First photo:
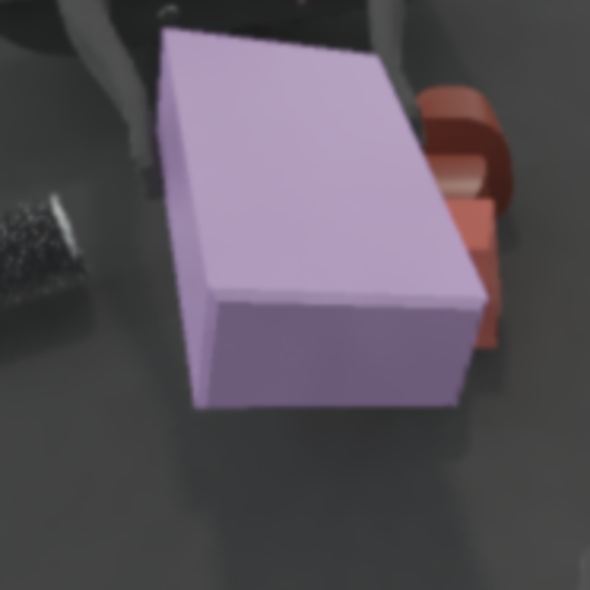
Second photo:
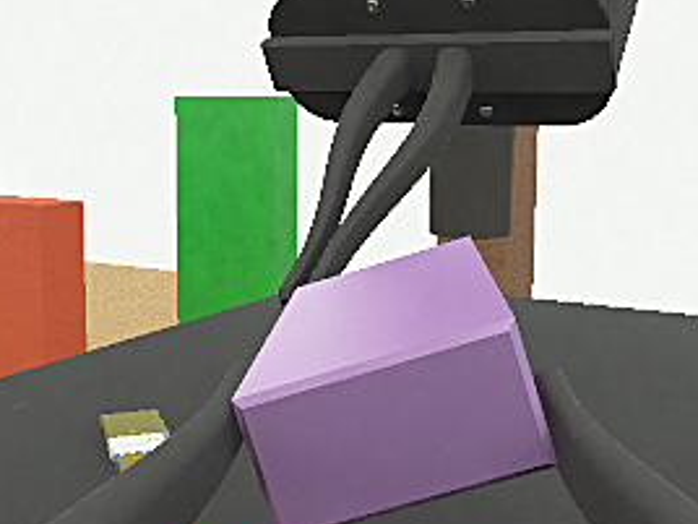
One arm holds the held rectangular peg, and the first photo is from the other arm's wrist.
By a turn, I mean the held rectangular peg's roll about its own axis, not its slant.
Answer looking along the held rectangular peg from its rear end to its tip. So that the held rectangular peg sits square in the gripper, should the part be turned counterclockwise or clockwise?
clockwise

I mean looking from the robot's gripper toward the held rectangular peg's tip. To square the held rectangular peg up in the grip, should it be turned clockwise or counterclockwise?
clockwise

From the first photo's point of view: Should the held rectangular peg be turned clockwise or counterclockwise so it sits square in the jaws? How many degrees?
counterclockwise, 18°
